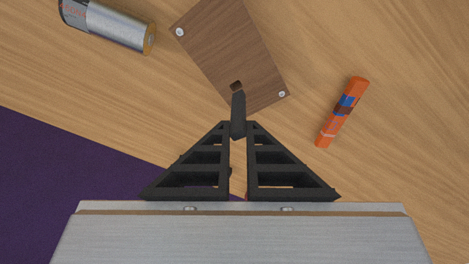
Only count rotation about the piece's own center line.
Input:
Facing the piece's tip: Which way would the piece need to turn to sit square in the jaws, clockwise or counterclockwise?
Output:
Counterclockwise
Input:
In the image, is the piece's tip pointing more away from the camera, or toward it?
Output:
Away
